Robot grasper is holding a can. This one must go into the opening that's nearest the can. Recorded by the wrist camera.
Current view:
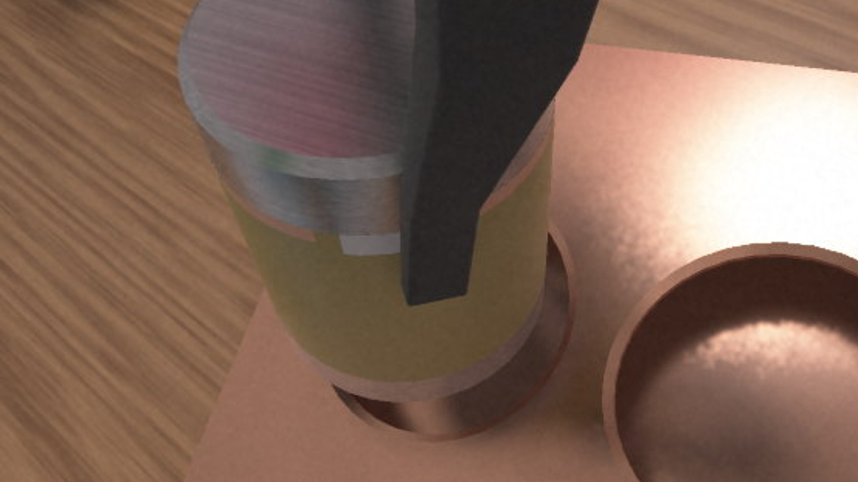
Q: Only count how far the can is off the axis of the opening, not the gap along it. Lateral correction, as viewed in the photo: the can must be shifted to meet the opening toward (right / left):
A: Right
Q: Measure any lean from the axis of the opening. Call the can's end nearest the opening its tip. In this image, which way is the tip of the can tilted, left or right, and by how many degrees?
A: Left, 17 degrees
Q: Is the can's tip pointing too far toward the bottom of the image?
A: Yes
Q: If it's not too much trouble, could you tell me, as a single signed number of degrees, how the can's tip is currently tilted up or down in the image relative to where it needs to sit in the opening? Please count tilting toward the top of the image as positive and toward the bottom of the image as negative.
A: -12°
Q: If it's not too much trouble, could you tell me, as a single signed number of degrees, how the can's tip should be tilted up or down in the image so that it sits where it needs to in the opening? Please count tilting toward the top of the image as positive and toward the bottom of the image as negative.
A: +12°
